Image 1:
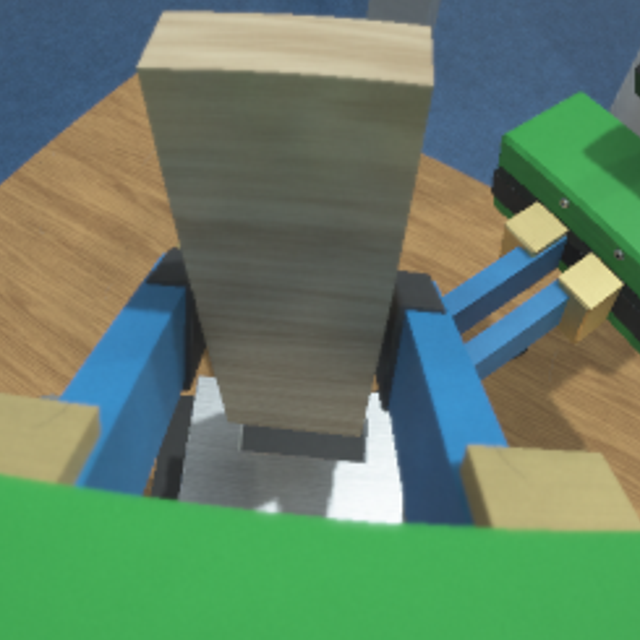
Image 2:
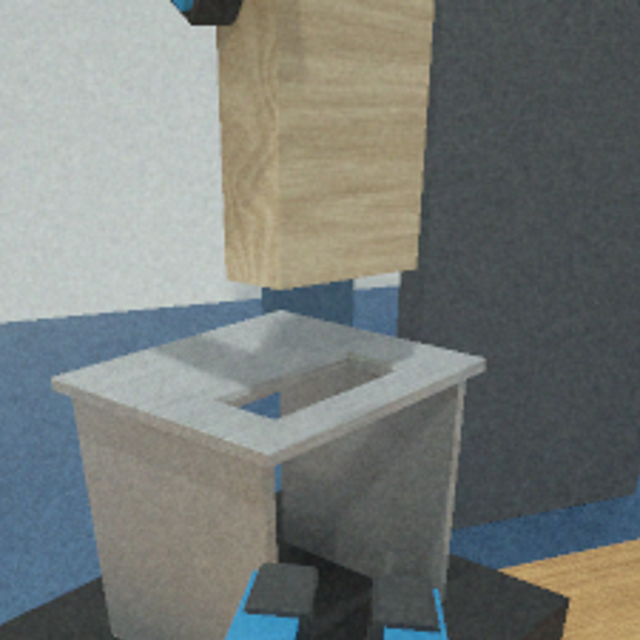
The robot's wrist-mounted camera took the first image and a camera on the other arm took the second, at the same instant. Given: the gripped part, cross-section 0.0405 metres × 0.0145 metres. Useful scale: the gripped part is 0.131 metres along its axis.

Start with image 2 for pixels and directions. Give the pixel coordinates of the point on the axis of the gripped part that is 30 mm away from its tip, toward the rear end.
[329, 94]

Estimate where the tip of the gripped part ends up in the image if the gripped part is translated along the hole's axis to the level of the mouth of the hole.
[325, 378]

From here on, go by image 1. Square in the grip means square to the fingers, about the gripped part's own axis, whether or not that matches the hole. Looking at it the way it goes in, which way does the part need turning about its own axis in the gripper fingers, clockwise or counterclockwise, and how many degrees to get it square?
2° counterclockwise

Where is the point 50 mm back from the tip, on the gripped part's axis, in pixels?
[295, 327]

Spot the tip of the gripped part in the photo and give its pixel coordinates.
[296, 408]

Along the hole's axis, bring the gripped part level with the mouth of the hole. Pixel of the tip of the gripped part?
[293, 433]

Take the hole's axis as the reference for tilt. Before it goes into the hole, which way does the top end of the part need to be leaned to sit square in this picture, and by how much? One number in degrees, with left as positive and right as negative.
-4°

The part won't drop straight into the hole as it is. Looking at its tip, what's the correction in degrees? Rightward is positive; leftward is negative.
-4°

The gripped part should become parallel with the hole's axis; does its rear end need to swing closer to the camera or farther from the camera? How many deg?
Farther, 2°

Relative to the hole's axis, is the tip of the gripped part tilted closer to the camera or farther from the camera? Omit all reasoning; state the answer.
Farther

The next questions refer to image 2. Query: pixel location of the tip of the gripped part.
[326, 274]

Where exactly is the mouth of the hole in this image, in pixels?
[314, 382]

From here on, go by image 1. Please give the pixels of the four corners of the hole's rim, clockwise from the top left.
[245, 408], [365, 419], [363, 460], [240, 449]

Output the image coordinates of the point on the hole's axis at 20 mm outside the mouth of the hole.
[308, 410]

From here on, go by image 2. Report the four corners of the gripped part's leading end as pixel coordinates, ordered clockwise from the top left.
[225, 280], [363, 261], [416, 268], [280, 289]

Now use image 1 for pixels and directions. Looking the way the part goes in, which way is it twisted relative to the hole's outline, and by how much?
Clockwise, 2°

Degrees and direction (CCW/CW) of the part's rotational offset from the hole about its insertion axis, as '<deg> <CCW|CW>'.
2 CW

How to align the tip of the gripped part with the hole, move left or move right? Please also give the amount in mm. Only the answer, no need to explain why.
Right, 4 mm

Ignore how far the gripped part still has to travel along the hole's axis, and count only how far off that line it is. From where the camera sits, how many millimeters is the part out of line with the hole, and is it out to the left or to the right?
4 mm, to the left

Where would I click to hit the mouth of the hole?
[303, 434]

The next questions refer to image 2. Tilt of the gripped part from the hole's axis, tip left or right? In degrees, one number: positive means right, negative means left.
-1

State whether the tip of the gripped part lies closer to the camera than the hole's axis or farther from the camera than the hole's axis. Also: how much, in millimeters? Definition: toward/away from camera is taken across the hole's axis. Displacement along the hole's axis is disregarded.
Farther, 3 mm
